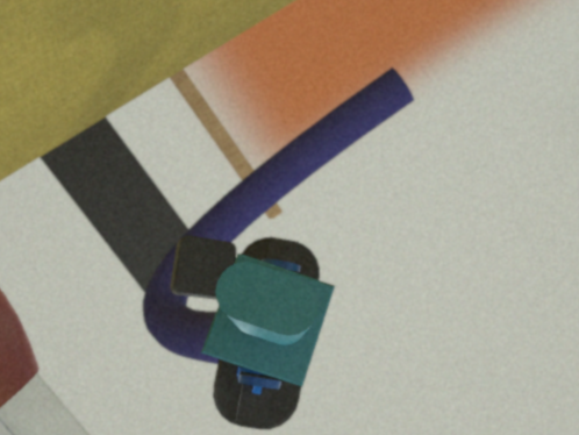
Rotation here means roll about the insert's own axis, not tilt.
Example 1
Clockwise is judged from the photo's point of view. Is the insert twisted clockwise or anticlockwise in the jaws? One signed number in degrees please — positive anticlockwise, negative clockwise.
-9
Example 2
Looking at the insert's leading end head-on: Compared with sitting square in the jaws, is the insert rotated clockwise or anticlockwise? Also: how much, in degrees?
clockwise, 9°
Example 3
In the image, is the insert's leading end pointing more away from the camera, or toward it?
toward
